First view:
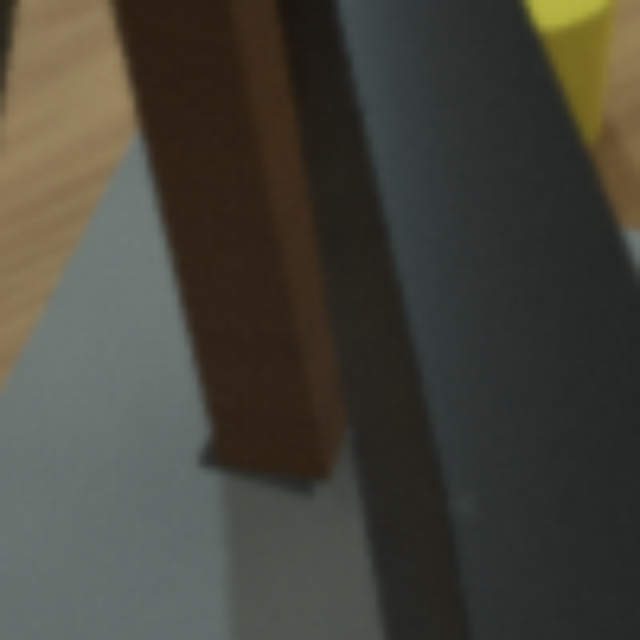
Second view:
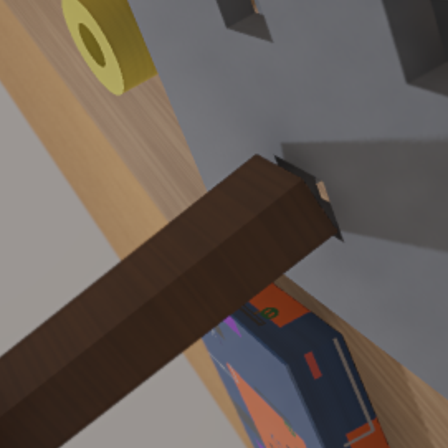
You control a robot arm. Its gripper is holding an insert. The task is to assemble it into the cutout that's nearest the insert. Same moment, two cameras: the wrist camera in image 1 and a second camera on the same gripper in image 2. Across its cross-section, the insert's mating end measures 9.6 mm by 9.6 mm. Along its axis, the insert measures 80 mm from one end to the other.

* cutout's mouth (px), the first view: x=270, y=436
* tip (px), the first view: x=289, y=432
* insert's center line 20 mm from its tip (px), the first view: x=250, y=248
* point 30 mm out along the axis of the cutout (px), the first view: x=282, y=167
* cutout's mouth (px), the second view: x=307, y=197
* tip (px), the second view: x=296, y=190
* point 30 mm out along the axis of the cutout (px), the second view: x=105, y=307
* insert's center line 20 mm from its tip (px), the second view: x=174, y=286
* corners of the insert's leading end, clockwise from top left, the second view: x=256, y=152, x=303, y=178, x=338, y=231, x=290, y=201
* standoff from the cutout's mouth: 1.1 mm
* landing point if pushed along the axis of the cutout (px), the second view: x=303, y=186
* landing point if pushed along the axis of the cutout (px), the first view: x=289, y=441

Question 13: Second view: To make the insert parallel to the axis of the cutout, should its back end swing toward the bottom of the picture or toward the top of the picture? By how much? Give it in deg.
up, 9°

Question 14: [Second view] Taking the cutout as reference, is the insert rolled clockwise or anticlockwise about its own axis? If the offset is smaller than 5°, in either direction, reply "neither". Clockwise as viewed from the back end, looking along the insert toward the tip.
neither

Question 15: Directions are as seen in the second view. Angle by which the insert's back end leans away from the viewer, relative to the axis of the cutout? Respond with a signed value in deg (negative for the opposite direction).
+7

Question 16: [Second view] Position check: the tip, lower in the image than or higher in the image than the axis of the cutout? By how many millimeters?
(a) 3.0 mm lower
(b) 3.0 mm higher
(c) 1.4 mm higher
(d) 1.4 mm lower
c

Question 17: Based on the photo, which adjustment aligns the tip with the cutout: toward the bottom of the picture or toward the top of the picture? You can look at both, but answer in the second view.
down

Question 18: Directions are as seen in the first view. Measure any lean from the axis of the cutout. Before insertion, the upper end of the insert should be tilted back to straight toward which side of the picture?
Right

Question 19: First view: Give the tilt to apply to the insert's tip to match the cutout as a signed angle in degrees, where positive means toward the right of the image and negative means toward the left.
-11°
